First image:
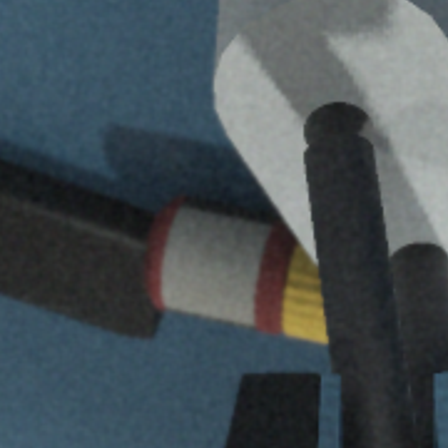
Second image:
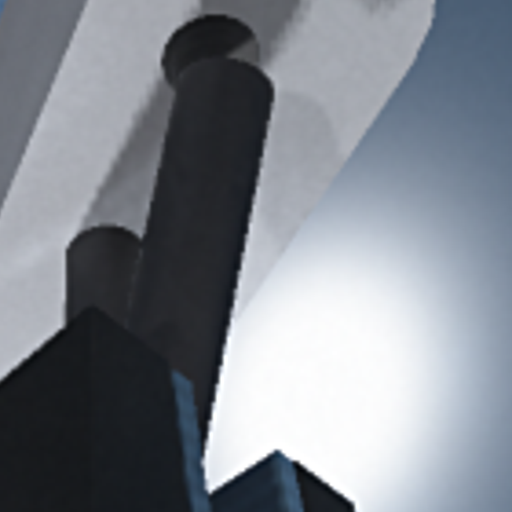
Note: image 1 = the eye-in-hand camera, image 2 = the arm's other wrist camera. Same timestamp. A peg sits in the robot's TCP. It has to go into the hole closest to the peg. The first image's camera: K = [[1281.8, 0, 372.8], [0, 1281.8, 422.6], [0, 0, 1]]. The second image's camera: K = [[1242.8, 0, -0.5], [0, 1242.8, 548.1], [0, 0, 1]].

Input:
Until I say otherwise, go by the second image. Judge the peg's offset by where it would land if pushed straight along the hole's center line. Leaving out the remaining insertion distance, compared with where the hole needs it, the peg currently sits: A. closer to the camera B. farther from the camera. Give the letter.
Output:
A
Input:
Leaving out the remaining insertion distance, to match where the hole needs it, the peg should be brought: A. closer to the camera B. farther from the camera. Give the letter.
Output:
B
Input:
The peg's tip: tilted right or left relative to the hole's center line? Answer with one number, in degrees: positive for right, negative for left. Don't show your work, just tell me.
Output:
13.7
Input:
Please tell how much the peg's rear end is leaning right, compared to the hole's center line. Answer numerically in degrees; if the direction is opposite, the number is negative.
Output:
-13.7
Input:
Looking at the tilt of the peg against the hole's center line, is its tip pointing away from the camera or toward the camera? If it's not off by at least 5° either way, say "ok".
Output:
Toward
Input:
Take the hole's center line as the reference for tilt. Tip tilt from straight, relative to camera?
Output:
16.9° toward the camera.
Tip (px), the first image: [338, 153]
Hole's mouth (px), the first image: [338, 131]
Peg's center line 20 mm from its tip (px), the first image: [362, 322]
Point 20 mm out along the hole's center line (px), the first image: [343, 253]
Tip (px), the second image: [225, 89]
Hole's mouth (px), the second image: [210, 59]
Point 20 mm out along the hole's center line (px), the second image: [222, 225]
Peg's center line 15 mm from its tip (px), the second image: [190, 259]
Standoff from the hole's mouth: 5.5 mm
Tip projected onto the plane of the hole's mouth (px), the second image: [221, 48]
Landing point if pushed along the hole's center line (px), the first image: [337, 122]
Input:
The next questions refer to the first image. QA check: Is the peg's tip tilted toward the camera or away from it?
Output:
The tip is tilted 21.0° toward the camera.
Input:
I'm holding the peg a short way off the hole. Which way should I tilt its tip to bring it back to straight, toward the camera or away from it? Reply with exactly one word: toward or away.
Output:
away
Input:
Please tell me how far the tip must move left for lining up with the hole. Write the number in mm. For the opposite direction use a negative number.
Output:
-0.1
